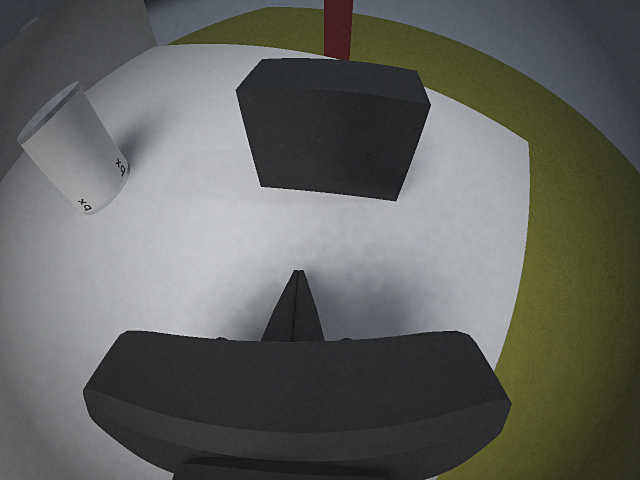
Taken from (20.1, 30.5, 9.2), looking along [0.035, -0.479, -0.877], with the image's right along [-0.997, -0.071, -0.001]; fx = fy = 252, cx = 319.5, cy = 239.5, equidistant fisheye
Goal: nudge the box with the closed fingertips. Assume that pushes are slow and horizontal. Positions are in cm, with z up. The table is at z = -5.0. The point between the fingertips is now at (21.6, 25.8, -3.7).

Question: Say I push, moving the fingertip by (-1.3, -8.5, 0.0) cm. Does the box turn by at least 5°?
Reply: No
